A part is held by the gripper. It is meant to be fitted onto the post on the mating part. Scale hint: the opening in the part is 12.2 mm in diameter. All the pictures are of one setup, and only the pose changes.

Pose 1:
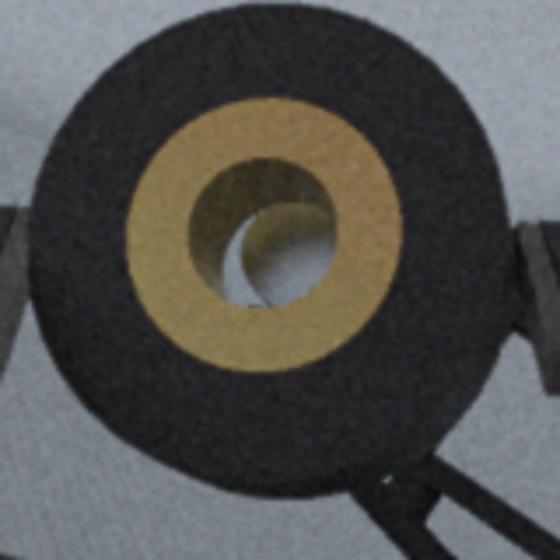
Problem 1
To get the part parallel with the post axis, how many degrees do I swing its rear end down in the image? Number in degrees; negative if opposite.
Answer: 1

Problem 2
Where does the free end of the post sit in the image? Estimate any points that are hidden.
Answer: [294, 253]

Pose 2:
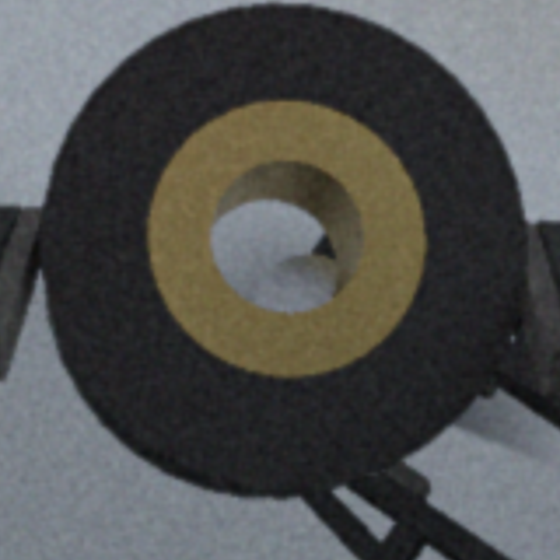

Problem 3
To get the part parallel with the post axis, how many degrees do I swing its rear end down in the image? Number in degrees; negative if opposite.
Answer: 0

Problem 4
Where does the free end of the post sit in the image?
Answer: [309, 308]

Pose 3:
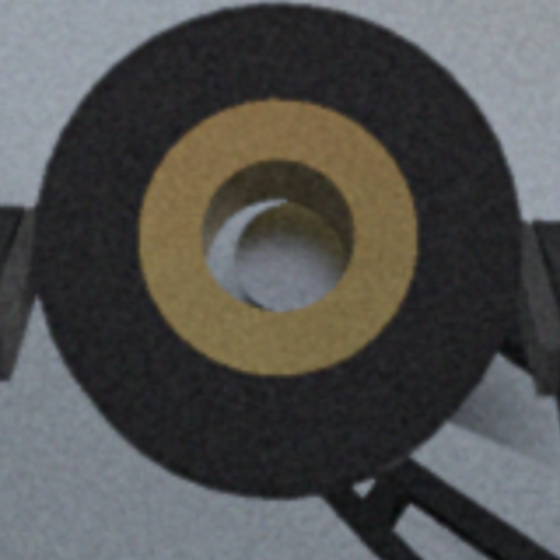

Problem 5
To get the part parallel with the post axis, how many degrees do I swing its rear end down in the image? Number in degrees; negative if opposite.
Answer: 0

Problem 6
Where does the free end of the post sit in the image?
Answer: [290, 257]

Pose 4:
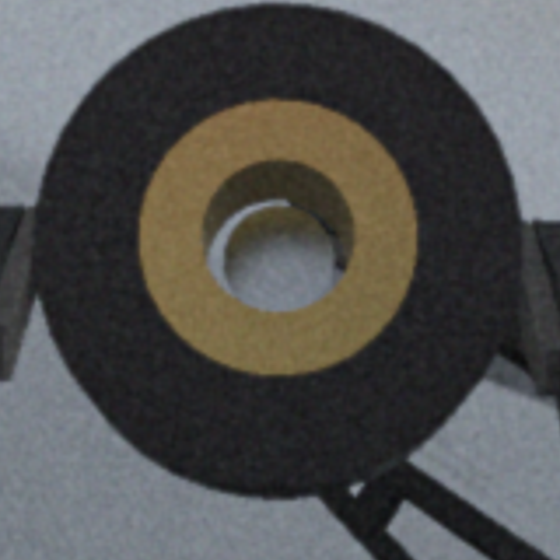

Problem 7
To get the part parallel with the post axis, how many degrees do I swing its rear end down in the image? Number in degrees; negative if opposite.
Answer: 1

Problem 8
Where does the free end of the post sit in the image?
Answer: [278, 259]

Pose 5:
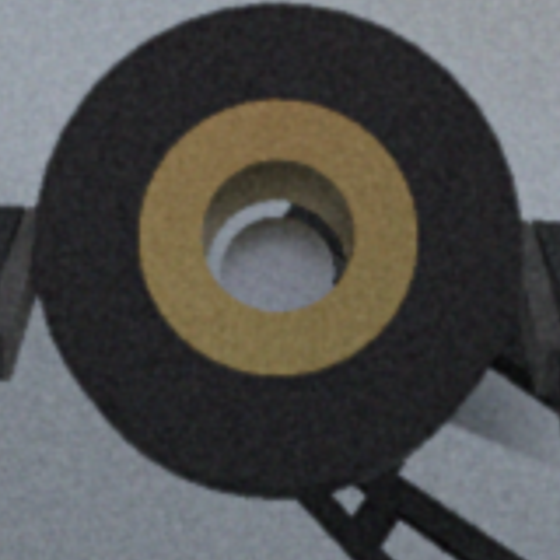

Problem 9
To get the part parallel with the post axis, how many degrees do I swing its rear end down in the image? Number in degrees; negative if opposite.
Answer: 0

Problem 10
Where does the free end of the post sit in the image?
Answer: [277, 271]

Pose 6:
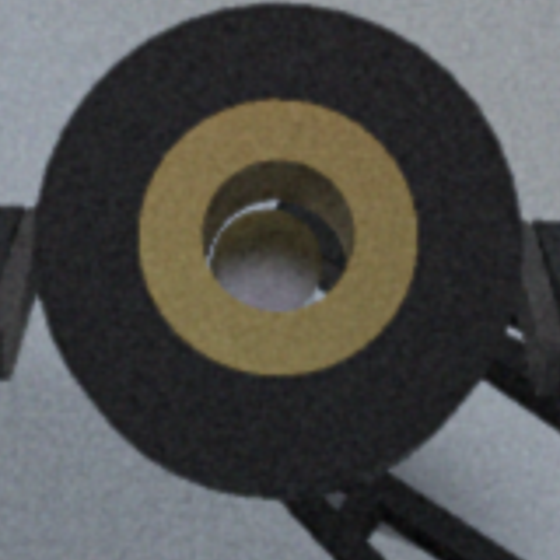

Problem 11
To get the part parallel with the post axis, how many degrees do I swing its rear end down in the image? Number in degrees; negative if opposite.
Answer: -3

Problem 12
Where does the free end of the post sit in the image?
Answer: [266, 263]

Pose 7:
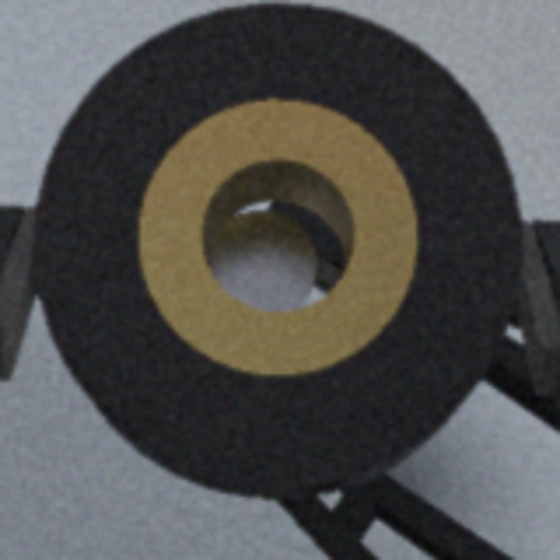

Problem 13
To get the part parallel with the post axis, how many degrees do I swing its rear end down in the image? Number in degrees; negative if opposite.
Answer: -2

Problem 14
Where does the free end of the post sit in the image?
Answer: [260, 264]

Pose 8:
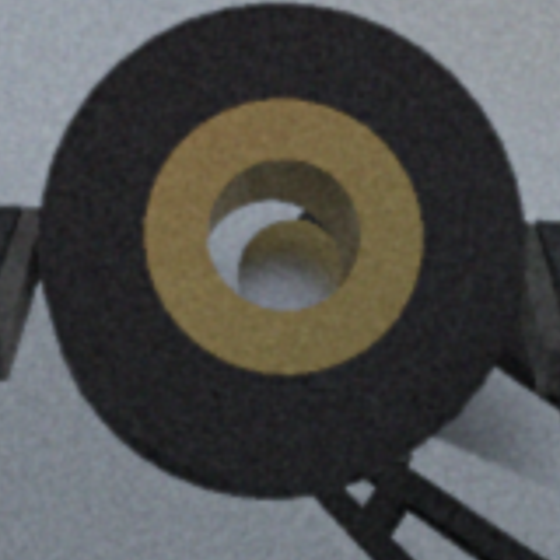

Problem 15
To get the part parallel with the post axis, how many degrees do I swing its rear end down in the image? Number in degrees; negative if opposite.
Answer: 0

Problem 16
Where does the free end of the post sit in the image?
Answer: [291, 272]
